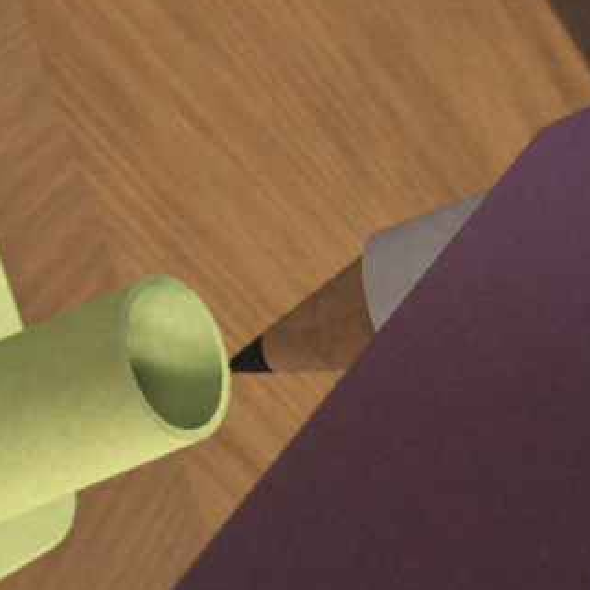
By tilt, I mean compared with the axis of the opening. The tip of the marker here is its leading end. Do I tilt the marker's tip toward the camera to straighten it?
No.
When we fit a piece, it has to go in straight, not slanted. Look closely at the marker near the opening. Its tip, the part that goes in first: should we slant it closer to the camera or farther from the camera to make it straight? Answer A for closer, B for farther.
B
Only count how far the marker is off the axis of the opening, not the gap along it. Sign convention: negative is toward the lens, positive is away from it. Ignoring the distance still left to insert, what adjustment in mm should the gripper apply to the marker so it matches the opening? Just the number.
6.7
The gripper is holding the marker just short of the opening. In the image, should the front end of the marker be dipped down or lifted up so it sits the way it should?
down
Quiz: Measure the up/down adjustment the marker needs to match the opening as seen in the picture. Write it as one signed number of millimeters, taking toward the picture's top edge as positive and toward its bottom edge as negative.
+3.5 mm
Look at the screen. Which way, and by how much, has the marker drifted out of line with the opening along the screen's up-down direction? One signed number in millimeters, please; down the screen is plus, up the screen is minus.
+3.5 mm
